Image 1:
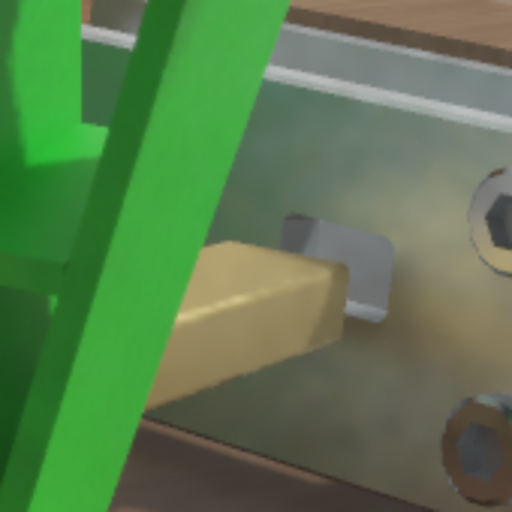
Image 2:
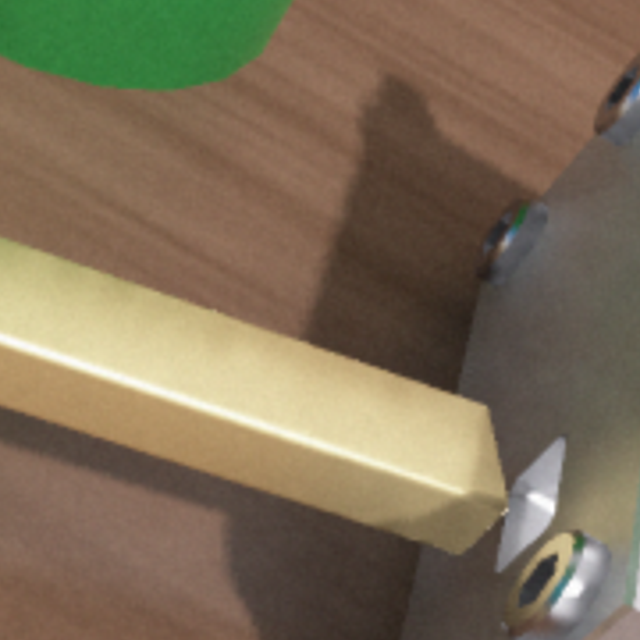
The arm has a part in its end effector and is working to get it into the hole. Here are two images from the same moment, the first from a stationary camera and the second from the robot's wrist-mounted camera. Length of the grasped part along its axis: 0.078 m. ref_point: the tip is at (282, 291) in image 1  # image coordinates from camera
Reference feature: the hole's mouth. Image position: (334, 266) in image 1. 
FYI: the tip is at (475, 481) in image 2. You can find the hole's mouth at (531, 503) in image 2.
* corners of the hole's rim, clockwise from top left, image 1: (284, 210), (396, 238), (385, 324), (274, 293)
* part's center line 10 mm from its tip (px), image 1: (221, 309)
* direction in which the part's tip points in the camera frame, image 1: [0.39, -0.05, 0.92]
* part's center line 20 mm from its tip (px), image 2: (198, 387)
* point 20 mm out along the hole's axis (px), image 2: (254, 341)
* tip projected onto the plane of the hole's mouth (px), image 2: (516, 504)
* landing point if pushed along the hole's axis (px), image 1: (312, 288)

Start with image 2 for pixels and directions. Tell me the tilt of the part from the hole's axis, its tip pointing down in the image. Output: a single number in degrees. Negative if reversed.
-10

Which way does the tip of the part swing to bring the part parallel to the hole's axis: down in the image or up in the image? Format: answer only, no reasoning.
down

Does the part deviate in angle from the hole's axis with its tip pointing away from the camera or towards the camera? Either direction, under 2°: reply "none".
away

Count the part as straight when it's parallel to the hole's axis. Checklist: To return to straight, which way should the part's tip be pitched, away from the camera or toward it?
The tip should be pitched 16° toward the camera.

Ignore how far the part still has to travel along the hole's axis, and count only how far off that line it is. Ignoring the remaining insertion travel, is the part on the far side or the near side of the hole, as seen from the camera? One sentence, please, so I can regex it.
It is on the far side.
